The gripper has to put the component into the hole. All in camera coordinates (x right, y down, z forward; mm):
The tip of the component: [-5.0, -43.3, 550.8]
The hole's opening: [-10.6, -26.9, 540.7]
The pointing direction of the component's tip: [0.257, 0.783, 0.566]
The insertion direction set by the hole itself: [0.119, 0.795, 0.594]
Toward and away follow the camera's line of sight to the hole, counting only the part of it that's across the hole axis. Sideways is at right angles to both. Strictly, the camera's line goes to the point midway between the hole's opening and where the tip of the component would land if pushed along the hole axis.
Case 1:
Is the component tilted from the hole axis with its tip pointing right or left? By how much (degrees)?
Right, 8°
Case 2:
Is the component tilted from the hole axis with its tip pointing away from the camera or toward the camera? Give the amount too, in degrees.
Toward, 2°
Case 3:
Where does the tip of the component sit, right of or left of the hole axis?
Right
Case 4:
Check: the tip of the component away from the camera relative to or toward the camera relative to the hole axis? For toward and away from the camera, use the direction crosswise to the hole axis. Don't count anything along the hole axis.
Away
